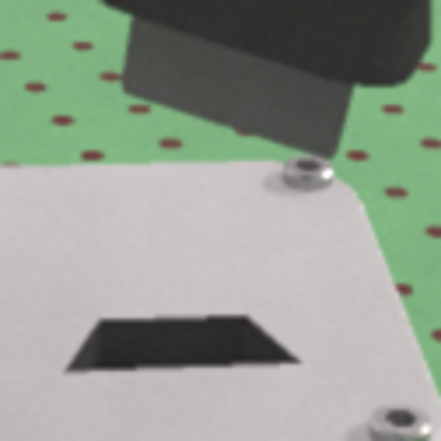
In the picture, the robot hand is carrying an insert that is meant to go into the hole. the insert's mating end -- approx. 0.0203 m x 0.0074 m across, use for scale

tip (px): (237, 114)
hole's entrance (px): (178, 342)
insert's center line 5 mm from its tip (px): (249, 58)
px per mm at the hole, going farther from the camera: 5.2
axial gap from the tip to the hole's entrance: 23.5 mm
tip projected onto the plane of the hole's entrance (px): (226, 347)
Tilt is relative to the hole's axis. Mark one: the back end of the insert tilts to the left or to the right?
right
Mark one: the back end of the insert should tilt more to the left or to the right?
left
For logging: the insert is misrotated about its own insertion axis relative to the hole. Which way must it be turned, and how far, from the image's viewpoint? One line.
counterclockwise 23 degrees
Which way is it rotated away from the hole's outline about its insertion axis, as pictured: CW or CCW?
CW
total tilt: 9°
